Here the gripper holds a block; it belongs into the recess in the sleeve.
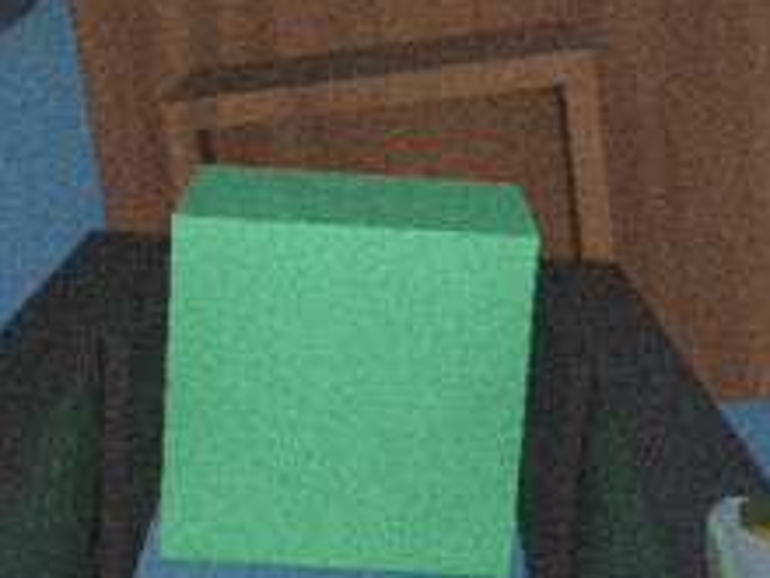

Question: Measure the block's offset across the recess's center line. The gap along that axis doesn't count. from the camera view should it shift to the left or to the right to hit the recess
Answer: to the right

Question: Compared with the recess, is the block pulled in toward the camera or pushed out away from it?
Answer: Pushed out

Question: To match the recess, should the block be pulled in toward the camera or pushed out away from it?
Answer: Pulled in

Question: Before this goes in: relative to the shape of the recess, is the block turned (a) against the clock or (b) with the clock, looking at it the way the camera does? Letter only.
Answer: b
